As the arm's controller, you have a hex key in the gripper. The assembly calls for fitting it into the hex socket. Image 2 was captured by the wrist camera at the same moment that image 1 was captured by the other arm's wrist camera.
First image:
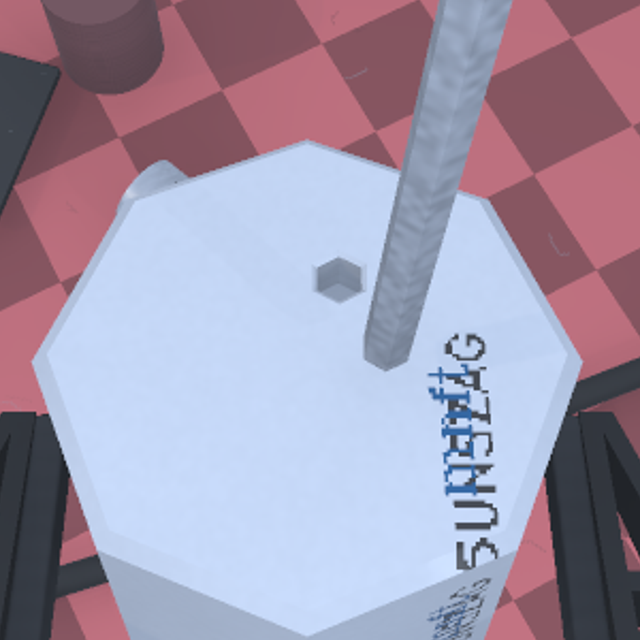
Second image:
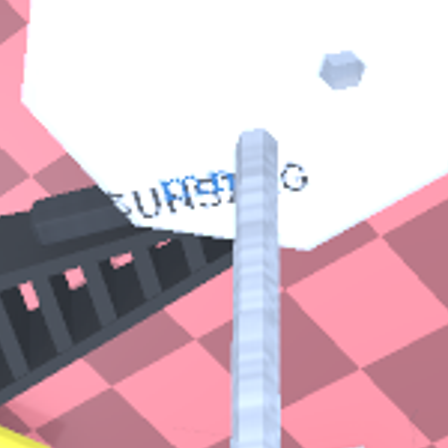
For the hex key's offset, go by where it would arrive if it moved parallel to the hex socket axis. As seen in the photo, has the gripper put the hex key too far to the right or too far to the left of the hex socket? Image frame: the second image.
It has put it too far to the left.
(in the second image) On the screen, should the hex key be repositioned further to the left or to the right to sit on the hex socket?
It should be repositioned further to the right.
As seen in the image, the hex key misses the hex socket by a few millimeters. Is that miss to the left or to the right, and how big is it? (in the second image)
To the left, 6.4 mm
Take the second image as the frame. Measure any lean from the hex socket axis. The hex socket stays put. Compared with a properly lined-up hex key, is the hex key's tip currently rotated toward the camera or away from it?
The tip is rotated 4° toward the camera.
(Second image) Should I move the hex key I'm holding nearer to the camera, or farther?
I should move it nearer.
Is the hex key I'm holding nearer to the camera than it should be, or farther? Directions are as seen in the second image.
It's farther than it should be.
